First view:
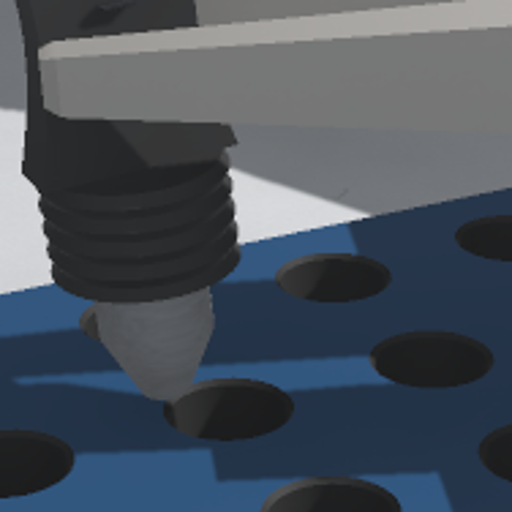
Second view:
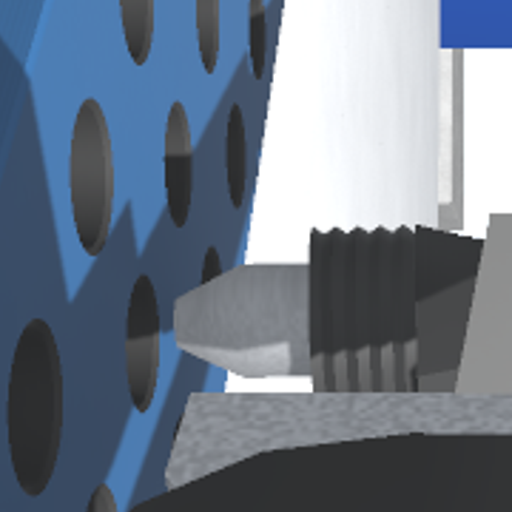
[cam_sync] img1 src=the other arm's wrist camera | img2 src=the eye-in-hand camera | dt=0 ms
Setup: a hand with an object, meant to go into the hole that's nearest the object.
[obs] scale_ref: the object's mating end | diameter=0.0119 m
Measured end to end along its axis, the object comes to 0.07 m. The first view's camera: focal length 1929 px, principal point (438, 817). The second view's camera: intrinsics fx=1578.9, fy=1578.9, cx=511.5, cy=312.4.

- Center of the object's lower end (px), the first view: (166, 388)
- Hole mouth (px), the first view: (228, 408)
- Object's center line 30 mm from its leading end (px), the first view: (122, 105)
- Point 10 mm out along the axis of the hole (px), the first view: (223, 321)
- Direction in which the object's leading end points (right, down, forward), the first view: [0.05, 0.76, 0.65]
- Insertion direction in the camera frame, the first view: [-0.02, 0.77, 0.64]
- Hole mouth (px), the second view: (143, 343)
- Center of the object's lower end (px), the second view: (178, 322)
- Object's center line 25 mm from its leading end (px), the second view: (419, 316)
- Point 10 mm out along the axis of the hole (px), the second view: (243, 343)
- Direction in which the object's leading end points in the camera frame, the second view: [-1.00, 0.03, -0.05]
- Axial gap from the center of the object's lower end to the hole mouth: 2.1 mm
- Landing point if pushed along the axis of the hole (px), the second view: (158, 322)
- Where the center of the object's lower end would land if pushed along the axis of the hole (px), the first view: (167, 405)
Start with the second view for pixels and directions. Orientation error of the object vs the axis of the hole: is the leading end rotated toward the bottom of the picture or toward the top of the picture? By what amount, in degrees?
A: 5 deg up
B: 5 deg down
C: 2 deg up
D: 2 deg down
D
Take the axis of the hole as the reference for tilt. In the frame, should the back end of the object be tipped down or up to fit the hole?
down
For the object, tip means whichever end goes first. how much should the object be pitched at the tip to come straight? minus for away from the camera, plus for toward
-3°
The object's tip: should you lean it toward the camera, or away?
away
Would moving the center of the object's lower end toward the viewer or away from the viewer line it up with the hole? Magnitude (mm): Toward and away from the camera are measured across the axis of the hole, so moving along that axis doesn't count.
Toward, 6.2 mm
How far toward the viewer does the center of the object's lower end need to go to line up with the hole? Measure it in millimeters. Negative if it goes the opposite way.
6.2
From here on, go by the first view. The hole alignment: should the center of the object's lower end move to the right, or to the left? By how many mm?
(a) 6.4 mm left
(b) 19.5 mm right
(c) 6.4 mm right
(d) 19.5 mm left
c
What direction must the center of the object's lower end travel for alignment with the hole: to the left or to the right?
Right
